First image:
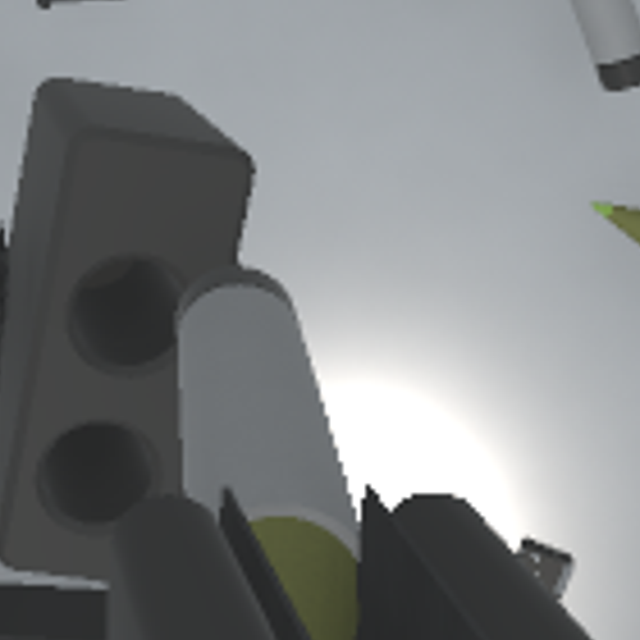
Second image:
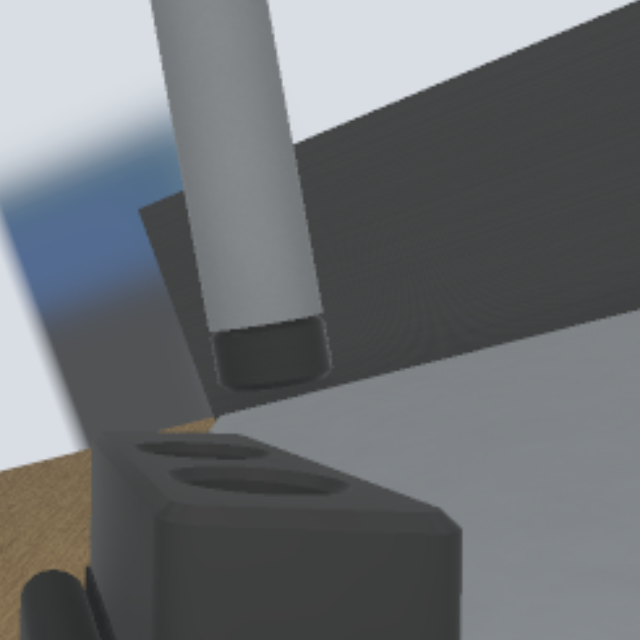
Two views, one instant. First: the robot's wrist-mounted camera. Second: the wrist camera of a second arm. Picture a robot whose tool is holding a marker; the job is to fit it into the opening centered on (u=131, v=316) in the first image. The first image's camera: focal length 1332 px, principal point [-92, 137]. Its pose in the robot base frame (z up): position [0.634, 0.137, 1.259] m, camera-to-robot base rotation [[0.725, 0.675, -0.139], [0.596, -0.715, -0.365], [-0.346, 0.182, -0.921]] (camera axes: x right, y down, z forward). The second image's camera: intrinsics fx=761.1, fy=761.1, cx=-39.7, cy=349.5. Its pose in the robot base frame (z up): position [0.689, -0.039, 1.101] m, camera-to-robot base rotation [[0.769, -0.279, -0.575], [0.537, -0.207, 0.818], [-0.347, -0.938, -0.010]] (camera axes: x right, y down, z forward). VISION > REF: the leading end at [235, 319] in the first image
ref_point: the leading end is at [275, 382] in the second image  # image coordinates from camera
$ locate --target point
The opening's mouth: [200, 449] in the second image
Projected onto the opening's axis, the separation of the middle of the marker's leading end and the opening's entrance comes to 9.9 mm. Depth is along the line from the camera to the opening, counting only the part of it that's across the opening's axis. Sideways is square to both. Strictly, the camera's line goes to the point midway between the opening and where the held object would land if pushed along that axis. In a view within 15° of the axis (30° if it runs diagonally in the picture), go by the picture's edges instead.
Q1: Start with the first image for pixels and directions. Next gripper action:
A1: Tilt the marker's tail end 11° right, pivoting on its leading end. Shift the marker 0.0125 m left and 0.0030 m down in the image. Then push it straight in.
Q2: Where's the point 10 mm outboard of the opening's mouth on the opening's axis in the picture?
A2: [144, 340]
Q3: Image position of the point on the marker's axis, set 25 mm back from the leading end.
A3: [247, 389]
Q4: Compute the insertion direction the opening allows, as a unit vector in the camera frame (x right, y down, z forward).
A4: [-0.02, -0.21, 0.98]
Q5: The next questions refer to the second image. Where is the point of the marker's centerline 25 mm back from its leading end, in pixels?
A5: [246, 218]
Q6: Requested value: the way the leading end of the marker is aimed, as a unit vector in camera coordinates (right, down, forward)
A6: [0.18, 0.98, 0.01]
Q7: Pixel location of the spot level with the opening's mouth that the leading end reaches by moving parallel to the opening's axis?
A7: [274, 447]
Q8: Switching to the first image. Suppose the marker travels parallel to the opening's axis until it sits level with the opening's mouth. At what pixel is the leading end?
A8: [217, 296]
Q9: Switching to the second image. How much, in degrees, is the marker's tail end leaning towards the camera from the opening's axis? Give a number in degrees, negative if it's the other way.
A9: 5
